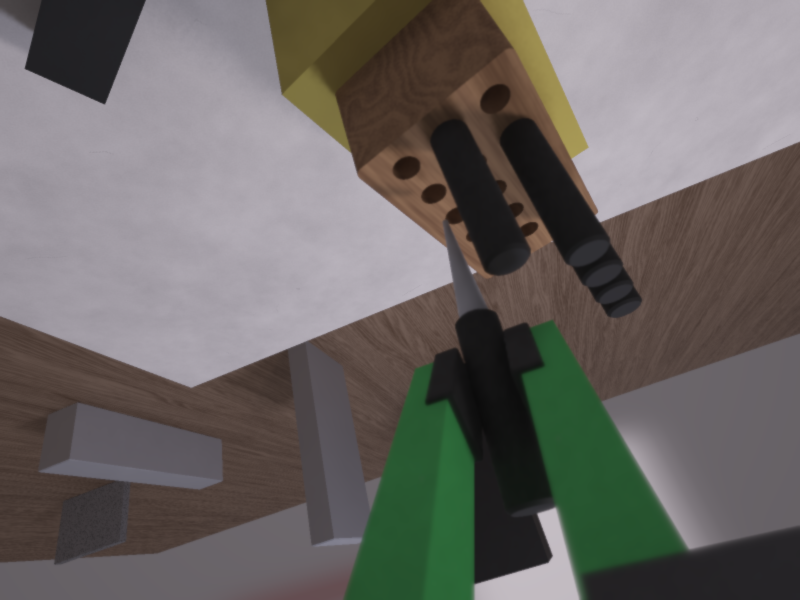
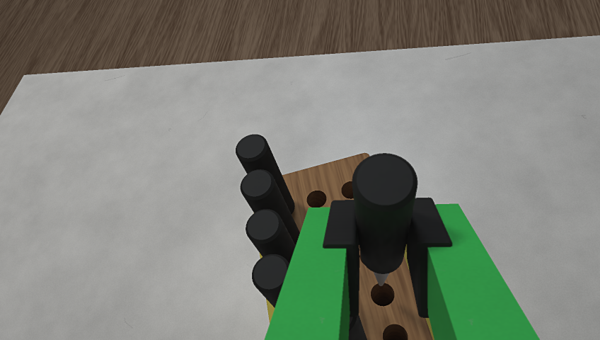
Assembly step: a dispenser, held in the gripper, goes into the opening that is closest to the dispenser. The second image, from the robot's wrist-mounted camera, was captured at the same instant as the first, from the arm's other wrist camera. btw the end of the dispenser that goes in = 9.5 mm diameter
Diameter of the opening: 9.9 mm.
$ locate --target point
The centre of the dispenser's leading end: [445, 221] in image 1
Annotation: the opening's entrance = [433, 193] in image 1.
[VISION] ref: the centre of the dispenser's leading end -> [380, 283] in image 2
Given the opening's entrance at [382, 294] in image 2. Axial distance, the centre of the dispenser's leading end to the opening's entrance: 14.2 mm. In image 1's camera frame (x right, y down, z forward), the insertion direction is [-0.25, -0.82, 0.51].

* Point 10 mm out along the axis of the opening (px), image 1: [441, 213]
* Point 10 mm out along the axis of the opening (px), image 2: [381, 286]
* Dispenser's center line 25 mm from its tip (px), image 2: [381, 267]
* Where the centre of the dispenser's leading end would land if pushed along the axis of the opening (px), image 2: [382, 294]
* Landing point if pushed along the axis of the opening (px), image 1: [433, 193]
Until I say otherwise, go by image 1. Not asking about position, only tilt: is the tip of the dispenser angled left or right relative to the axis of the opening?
Right
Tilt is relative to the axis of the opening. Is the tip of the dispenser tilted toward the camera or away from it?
away
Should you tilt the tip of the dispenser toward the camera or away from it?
toward
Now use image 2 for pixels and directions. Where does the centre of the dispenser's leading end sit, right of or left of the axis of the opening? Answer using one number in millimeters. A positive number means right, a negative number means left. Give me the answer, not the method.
0
